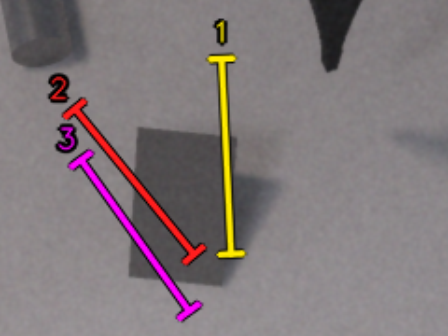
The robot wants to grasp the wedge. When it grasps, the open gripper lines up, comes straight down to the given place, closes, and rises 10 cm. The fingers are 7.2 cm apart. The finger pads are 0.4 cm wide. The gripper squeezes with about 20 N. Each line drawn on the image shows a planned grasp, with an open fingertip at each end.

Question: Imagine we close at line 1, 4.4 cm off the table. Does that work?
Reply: No
